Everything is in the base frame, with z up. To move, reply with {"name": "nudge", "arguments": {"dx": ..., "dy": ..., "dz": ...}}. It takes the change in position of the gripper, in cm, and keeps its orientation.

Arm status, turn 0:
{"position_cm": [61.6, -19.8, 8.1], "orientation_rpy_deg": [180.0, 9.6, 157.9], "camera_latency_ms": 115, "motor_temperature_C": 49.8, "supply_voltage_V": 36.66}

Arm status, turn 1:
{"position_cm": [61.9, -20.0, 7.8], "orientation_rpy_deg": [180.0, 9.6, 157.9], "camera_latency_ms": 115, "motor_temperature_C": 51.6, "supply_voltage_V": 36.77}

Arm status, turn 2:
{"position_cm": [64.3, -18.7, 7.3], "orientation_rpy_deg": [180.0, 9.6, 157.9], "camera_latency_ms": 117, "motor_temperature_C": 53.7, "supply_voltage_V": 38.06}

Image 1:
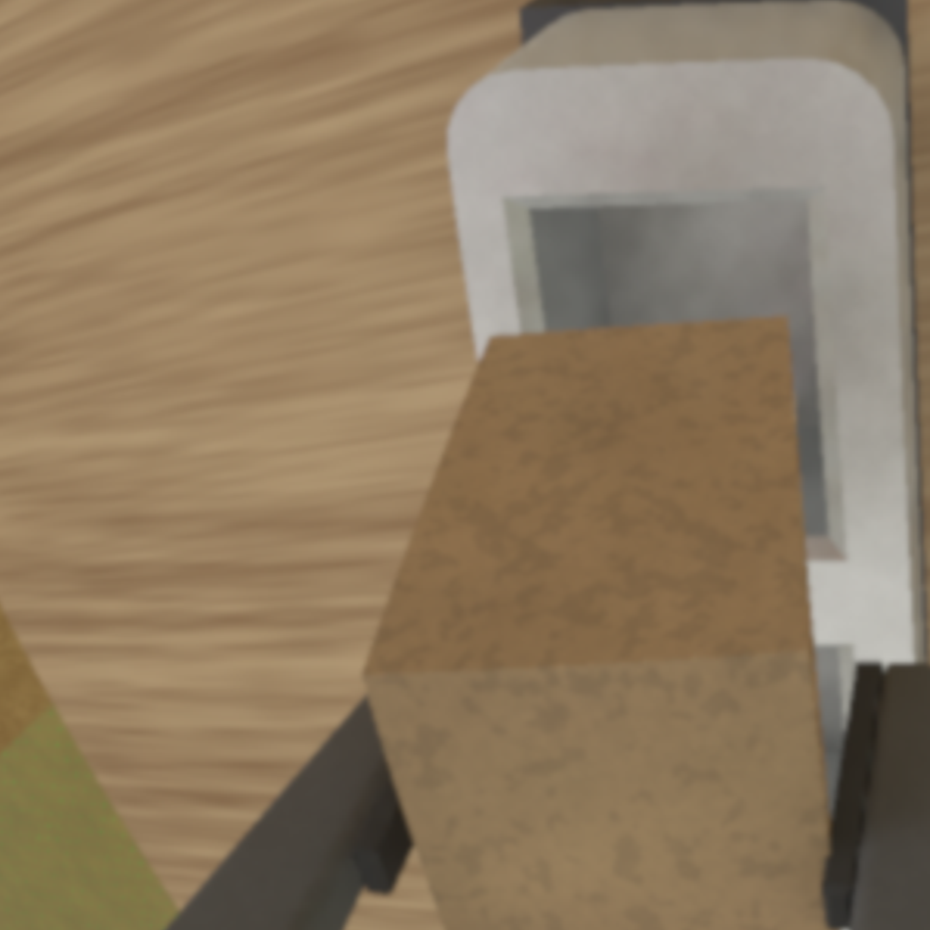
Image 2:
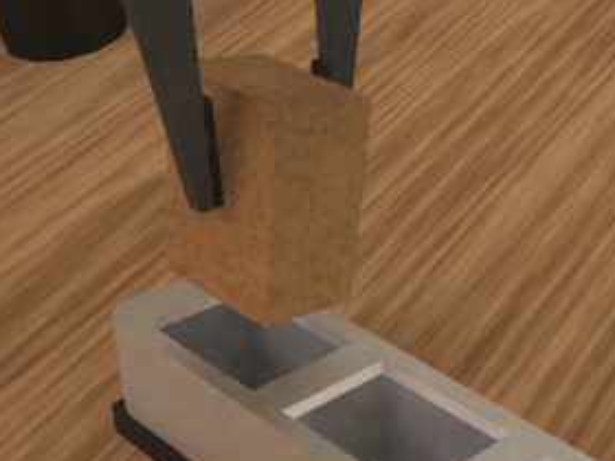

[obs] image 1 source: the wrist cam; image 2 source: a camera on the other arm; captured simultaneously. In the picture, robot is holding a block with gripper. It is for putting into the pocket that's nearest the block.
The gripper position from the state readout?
[64.3, -18.7, 7.3]
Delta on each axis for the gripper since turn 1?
[2.4, 1.3, -0.5]
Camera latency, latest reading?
117 ms
